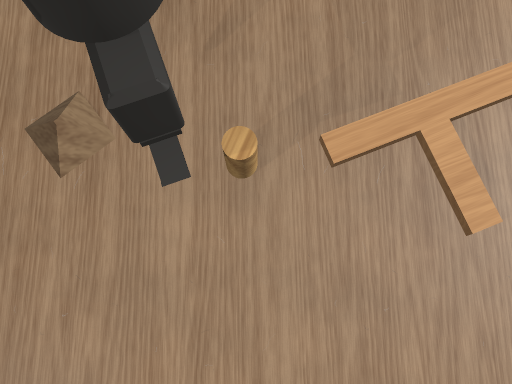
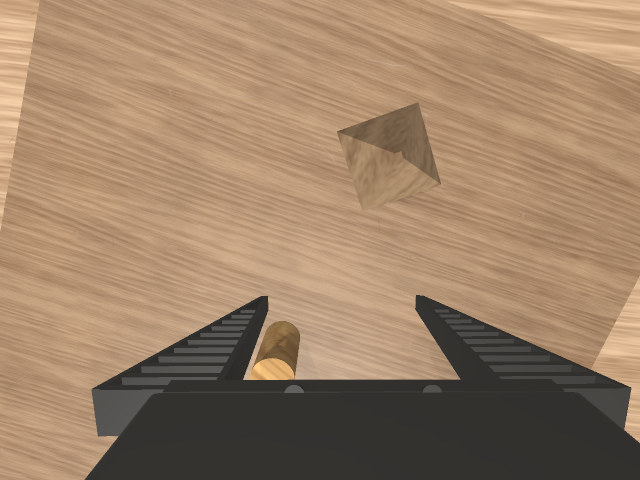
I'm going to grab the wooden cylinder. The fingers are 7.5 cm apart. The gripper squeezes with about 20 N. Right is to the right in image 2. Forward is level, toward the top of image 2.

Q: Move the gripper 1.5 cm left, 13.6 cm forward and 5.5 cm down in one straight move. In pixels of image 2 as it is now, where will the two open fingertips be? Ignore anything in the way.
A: [251, 53] and [376, 52]

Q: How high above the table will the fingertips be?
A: -1.1 cm

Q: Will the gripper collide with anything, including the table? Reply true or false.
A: true
